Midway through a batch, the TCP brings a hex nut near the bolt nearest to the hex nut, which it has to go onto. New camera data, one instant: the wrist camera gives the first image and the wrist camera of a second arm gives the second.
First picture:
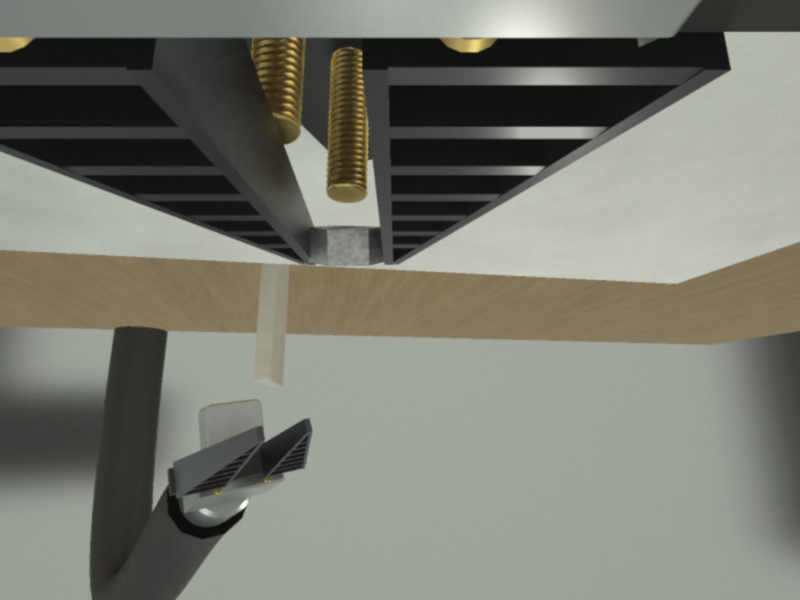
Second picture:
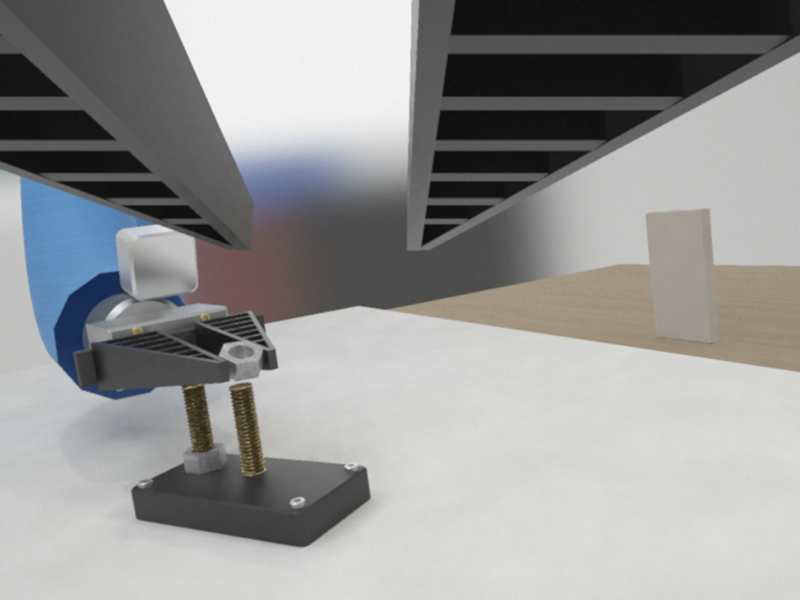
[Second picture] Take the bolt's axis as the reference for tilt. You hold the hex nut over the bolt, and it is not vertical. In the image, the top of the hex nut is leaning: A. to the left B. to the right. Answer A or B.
B
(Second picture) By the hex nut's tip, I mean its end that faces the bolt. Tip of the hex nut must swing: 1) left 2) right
2
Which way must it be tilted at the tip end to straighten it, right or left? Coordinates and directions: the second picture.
right
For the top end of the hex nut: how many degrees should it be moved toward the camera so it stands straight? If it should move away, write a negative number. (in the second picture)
-23°
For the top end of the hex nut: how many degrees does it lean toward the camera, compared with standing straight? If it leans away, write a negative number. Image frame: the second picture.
+23°
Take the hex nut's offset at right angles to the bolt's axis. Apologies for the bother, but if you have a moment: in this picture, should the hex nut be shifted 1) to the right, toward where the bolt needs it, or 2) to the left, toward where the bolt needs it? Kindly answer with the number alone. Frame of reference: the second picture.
2
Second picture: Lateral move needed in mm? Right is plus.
-1.1 mm
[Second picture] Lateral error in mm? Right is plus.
1.1 mm
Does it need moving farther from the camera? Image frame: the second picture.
Yes.
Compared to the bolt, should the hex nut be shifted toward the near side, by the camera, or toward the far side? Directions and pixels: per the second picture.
Toward the far side, 2.7 mm.
